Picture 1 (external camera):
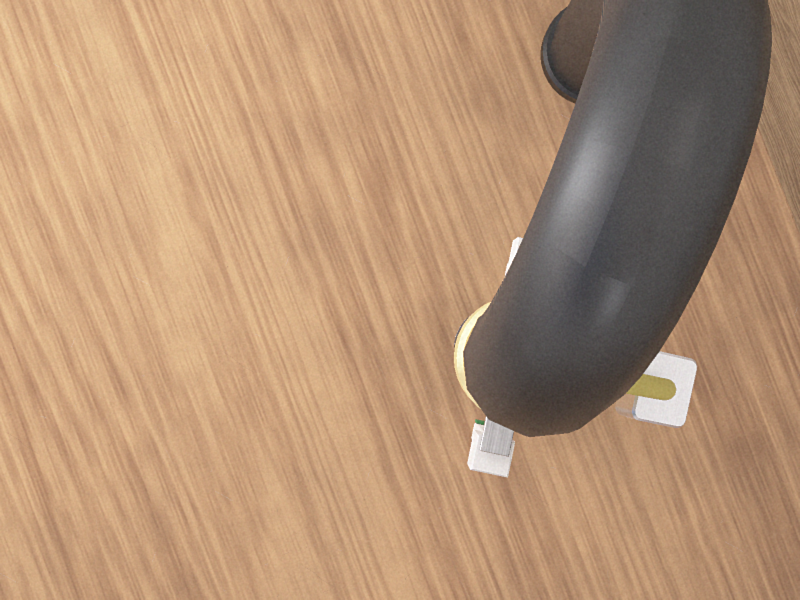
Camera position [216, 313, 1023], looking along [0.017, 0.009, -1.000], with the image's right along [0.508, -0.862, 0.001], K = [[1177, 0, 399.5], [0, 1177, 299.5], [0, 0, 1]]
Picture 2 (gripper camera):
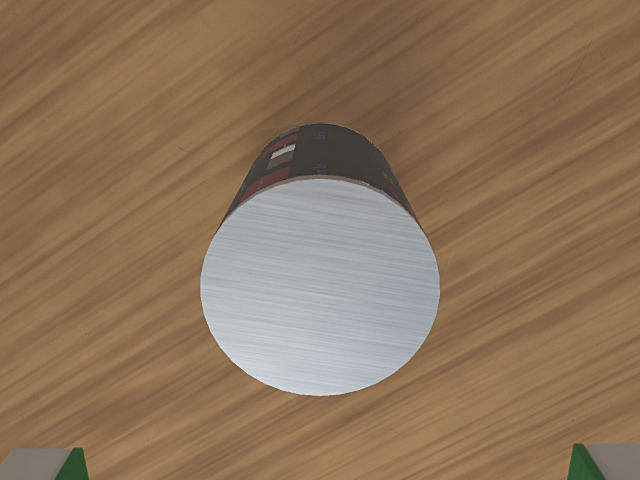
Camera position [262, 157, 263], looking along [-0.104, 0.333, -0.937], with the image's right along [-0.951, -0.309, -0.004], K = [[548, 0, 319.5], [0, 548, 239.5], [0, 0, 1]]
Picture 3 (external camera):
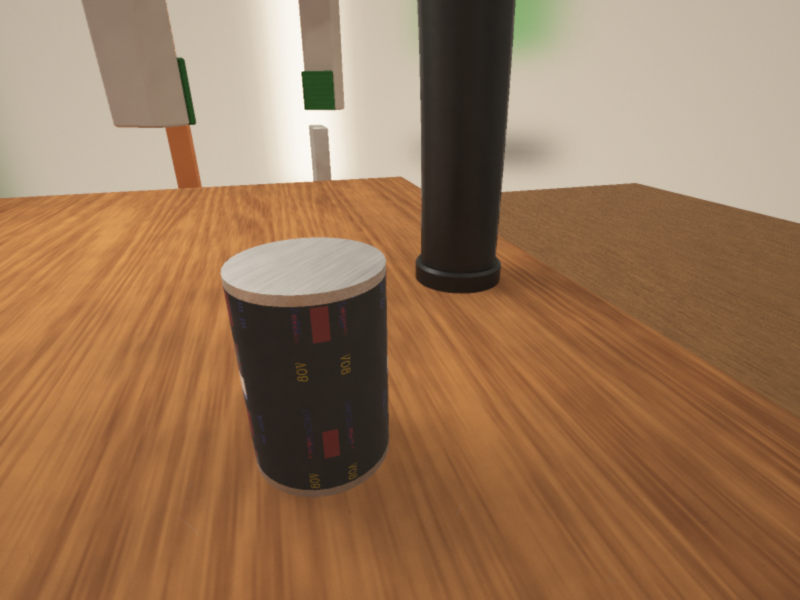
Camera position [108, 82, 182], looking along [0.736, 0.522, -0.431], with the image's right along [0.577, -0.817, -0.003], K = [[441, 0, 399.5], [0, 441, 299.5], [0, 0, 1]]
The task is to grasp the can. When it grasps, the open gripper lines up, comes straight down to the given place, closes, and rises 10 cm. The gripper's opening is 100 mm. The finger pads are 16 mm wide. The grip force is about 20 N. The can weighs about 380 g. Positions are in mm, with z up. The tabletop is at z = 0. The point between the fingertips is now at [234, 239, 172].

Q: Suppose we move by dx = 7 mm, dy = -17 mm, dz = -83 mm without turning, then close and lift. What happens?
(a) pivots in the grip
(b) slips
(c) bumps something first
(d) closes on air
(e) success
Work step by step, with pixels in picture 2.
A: Open fingertips: [173, 251] and [467, 247]
Their height above the table: 89 mm
Way in: clear.
The fingers overlap it by 21 mm from their tips.
Width at the pads: 73 mm
Once gripped, the pads press on it head-on.
Weight: about 380 g
Center of mass: [320, 235], 7 mm horizontally from the middle of where it's gripped
The pads can hold that.
Answer: e
